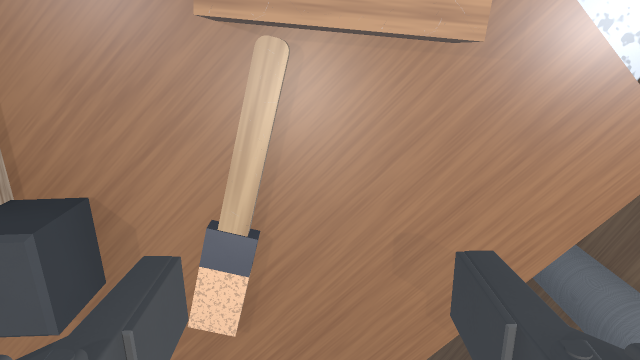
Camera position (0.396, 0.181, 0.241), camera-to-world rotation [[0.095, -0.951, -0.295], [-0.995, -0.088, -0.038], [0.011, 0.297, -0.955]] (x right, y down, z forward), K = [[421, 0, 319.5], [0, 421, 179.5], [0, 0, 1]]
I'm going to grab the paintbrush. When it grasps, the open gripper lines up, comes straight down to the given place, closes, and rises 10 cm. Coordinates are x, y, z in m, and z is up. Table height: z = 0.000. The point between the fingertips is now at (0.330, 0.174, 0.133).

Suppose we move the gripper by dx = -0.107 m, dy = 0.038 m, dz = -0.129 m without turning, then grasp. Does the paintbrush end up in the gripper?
Yes.

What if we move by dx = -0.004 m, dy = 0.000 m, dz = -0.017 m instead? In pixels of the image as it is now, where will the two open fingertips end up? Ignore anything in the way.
(200, 269) and (434, 265)
